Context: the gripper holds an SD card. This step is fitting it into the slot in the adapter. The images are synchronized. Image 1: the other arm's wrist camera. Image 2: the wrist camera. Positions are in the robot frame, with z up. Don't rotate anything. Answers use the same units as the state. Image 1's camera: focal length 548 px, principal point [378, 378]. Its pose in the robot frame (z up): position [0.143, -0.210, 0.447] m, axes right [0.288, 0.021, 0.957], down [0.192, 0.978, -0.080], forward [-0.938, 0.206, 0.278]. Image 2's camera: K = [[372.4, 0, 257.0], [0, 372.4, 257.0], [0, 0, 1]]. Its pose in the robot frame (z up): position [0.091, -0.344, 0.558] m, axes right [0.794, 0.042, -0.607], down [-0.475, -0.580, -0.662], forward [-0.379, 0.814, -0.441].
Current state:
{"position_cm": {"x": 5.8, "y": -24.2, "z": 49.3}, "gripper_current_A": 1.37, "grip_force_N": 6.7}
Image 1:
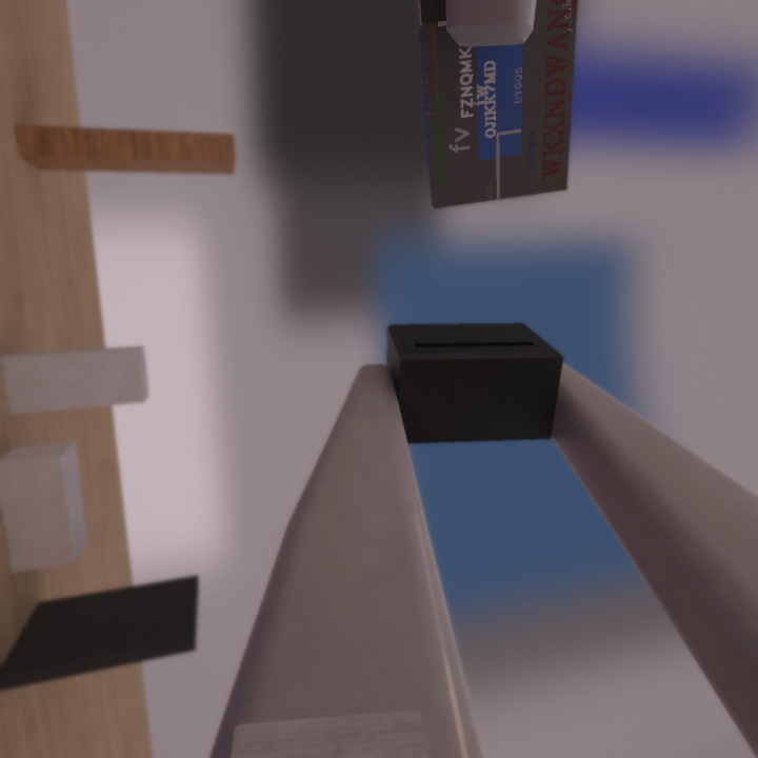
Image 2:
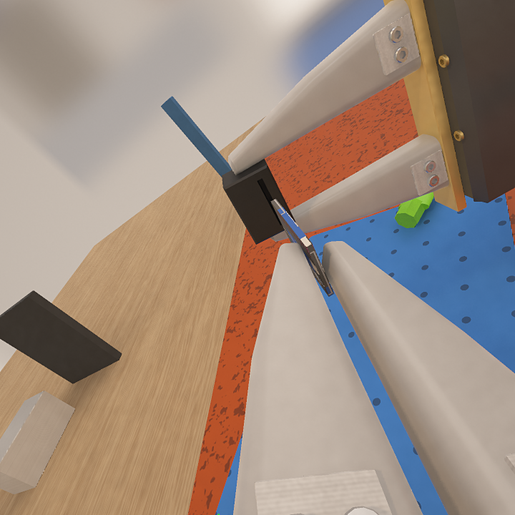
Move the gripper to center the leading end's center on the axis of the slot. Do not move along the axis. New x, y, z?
{"x": 5.6, "y": -24.2, "z": 49.2}
